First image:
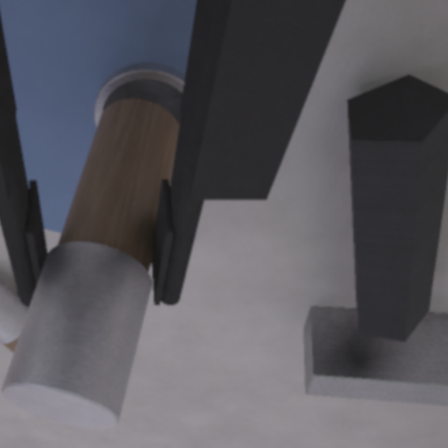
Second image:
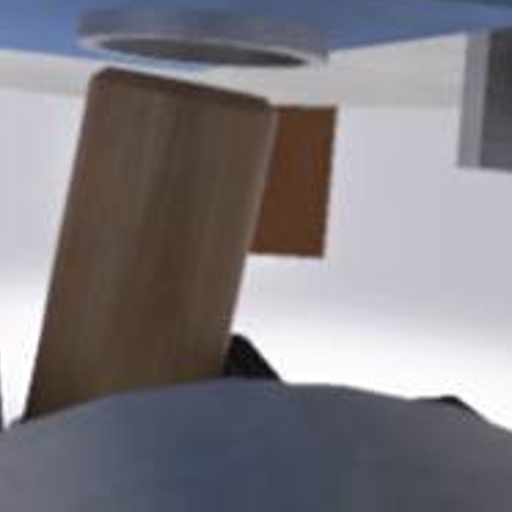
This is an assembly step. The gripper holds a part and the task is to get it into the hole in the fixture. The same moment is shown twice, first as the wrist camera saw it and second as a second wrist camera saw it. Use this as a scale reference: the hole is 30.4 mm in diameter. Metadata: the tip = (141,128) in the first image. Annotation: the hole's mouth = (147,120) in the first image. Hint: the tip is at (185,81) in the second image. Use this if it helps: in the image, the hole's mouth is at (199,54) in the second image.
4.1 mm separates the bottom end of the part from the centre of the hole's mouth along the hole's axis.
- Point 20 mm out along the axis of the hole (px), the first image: (140,163)
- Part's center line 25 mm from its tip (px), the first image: (123,188)
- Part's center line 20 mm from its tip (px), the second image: (157,216)
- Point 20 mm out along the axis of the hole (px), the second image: (186,192)
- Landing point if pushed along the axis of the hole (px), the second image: (188,53)
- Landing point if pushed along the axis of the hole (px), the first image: (142,119)
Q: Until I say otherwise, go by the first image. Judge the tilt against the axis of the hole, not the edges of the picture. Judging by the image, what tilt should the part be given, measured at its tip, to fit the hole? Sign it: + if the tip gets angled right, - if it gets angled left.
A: -4.9°
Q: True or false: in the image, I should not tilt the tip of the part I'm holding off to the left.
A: False
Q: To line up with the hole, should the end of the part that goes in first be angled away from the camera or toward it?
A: away
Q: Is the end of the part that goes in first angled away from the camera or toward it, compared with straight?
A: toward
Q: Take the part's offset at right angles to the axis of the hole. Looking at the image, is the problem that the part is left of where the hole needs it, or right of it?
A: It's left of it.
